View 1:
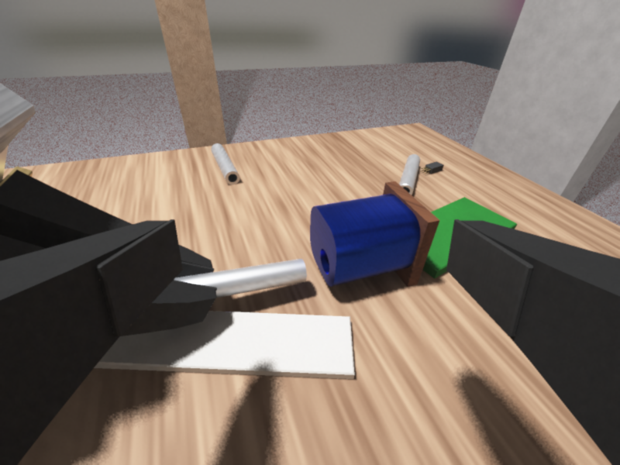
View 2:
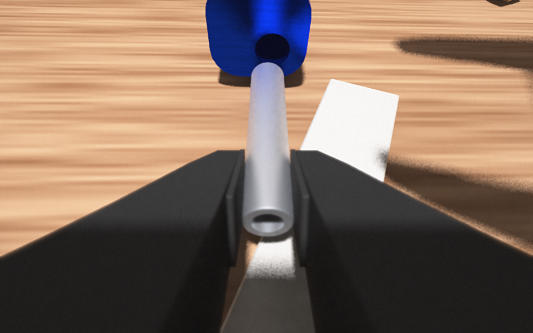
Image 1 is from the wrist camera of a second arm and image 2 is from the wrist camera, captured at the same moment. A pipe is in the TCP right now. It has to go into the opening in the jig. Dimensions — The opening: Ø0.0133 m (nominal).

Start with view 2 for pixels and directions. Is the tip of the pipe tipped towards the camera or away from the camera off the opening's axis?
Away
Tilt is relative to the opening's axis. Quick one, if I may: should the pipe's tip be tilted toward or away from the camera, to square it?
Toward
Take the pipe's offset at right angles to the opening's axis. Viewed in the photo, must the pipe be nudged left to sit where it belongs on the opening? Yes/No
No
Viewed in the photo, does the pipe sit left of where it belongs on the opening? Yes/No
Yes
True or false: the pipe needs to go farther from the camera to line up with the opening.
False
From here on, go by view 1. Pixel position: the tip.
(302, 270)
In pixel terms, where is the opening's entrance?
(324, 261)
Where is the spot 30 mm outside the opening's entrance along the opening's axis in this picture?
(267, 274)
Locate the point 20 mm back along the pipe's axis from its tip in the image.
(264, 276)
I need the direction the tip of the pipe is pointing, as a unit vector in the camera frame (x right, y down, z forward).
[0.94, -0.12, 0.33]
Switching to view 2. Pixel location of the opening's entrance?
(272, 50)
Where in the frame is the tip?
(267, 77)
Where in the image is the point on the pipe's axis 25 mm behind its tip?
(267, 119)
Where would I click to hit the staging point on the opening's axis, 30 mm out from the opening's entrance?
(272, 100)
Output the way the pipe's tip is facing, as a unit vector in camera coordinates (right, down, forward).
[0.00, -0.73, 0.69]
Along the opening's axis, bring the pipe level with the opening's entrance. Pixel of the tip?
(267, 60)
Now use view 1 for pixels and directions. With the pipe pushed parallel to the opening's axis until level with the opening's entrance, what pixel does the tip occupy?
(323, 265)
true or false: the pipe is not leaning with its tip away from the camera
false
